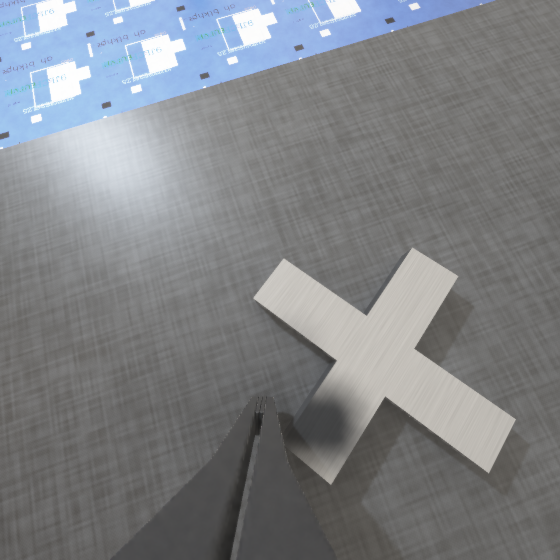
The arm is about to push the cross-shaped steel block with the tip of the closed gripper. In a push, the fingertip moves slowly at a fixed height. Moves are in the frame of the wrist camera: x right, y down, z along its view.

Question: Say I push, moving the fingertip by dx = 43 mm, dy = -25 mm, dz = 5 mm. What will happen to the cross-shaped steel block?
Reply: It slides along with almost no turn.

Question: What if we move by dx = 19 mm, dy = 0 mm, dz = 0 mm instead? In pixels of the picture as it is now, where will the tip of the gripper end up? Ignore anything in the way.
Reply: (302, 405)

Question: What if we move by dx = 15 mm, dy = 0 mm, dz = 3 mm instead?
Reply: (292, 403)
